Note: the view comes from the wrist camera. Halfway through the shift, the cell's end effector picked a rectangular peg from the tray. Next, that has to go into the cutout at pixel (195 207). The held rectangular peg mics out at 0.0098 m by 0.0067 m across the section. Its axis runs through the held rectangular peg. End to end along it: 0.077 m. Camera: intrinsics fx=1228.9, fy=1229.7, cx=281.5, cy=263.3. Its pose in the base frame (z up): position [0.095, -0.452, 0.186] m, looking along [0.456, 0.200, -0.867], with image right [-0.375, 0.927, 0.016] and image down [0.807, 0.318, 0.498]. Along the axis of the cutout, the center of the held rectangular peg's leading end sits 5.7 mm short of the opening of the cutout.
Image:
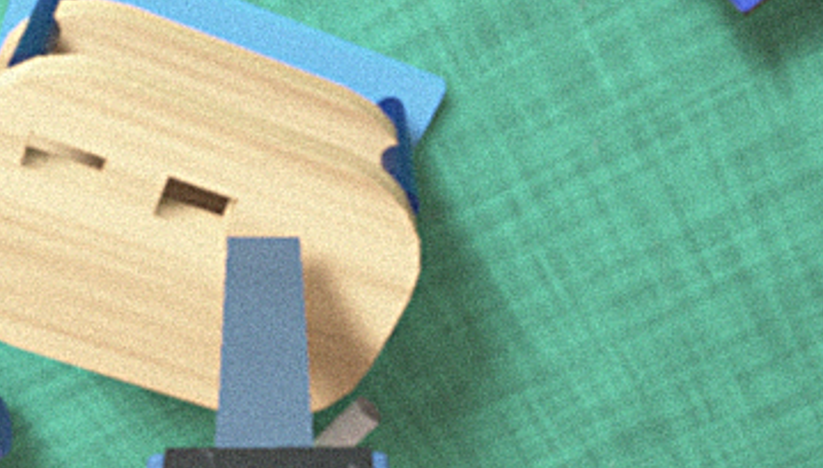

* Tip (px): [263, 258]
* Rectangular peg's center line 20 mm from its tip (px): [263, 339]
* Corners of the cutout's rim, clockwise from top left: [168, 174], [238, 199], [220, 239], [151, 215]
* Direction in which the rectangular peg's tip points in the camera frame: [-0.01, -0.49, 0.87]
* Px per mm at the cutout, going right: 7.4
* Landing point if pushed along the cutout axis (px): [264, 235]
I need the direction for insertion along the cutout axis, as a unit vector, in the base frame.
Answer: [-0.08, 0.00, -1.00]
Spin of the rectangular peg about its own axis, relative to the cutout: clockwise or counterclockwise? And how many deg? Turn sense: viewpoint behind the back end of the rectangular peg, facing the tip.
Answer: 22° counterclockwise
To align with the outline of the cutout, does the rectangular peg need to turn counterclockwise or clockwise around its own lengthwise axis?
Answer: Clockwise
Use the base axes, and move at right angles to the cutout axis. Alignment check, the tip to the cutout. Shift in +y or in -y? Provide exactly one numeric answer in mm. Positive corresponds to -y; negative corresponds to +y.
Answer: 10.3
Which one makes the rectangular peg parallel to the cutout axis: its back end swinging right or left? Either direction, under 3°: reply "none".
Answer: none
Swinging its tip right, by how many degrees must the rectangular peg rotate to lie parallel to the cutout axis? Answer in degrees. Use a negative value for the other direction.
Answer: 1
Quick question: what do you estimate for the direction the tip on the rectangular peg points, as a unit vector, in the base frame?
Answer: [0.01, 0.01, -1.00]
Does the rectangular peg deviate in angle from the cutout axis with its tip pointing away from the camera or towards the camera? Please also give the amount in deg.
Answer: 5° away
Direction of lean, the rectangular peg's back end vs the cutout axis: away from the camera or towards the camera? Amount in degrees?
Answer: 5° towards
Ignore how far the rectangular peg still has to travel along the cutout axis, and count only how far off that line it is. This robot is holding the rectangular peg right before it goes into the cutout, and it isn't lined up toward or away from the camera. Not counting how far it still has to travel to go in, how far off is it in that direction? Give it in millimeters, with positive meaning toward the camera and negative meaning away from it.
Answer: -3.4 mm
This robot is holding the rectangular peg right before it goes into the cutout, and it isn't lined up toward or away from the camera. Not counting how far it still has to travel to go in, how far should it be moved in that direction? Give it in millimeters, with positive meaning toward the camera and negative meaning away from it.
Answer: +3.4 mm
